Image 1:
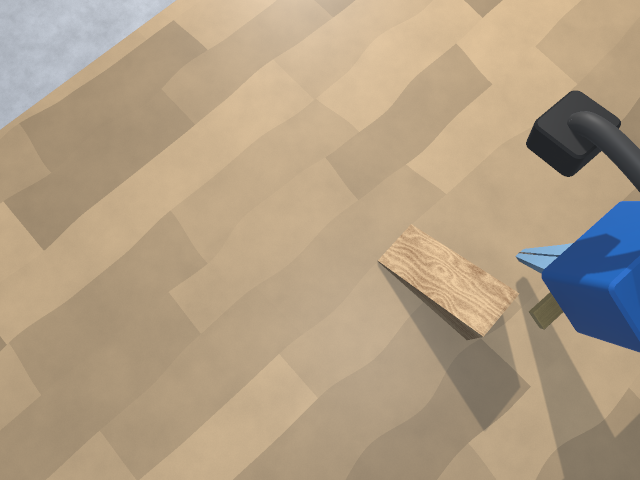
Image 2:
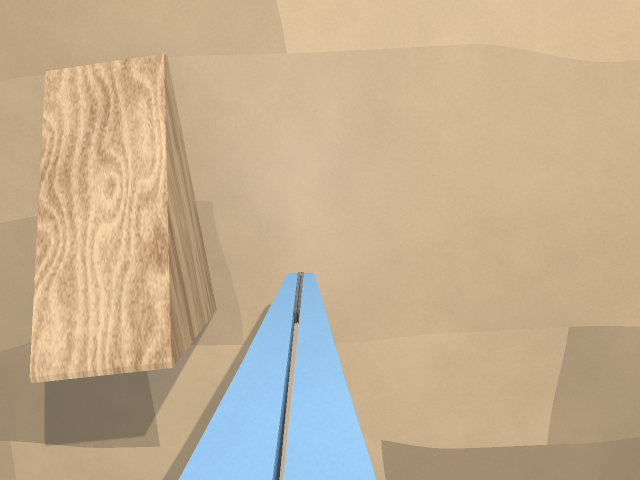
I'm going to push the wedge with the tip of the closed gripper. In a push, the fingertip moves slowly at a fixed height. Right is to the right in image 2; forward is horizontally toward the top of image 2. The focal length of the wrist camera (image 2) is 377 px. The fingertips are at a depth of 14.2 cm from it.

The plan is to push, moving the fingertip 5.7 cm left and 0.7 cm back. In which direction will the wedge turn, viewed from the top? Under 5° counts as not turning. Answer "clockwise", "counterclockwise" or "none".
clockwise
